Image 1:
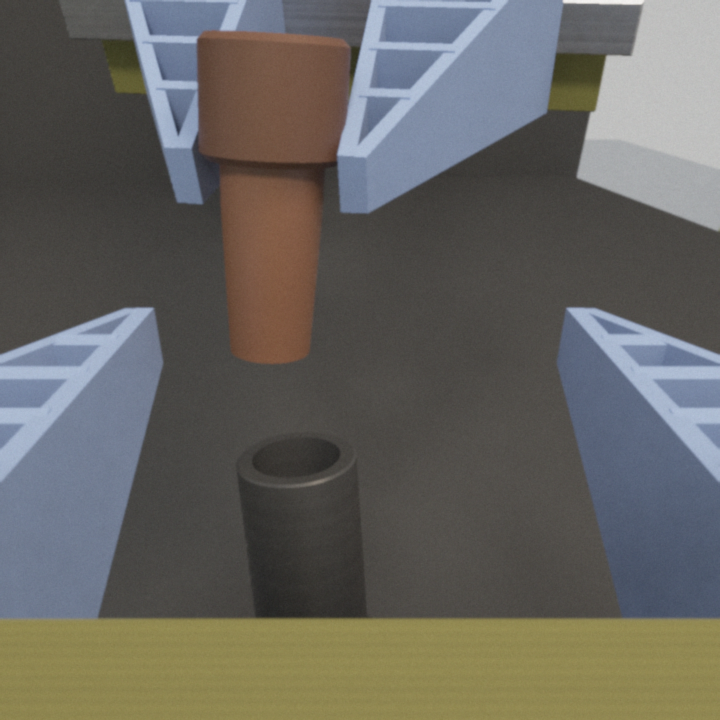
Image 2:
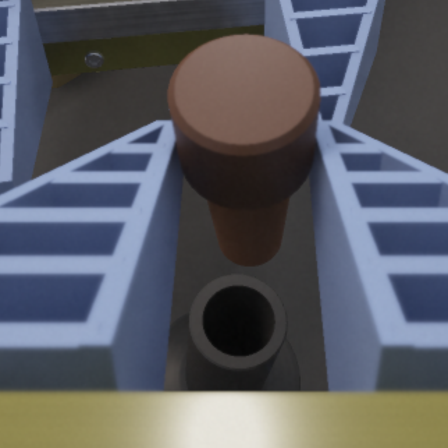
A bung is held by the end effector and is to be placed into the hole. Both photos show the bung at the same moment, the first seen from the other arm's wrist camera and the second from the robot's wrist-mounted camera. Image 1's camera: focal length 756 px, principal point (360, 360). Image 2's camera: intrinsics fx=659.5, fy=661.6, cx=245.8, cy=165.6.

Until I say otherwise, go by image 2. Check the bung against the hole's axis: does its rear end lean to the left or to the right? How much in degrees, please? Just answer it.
7° left

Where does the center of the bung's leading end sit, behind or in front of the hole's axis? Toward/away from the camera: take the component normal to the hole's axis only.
Behind
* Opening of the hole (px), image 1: (296, 456)
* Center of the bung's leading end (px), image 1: (270, 349)
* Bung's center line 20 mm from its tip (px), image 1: (272, 220)
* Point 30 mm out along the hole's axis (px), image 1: (280, 290)
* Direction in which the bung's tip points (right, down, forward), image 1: [-0.05, 0.93, 0.36]
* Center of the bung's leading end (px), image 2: (249, 237)
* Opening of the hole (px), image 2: (238, 320)
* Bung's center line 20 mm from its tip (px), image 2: (247, 182)
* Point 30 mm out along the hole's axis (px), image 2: (253, 263)
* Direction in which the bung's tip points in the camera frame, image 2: [0.02, 0.53, 0.84]
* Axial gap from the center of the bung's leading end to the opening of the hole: 22.8 mm
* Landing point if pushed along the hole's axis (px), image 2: (239, 282)
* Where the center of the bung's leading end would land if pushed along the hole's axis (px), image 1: (283, 479)
